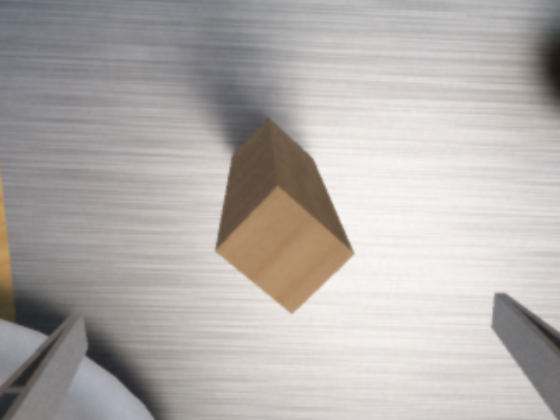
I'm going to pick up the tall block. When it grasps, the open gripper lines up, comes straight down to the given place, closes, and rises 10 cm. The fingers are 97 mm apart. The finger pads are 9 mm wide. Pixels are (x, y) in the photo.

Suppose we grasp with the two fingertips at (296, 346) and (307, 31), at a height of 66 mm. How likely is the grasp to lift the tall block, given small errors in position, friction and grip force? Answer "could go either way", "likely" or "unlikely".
could go either way
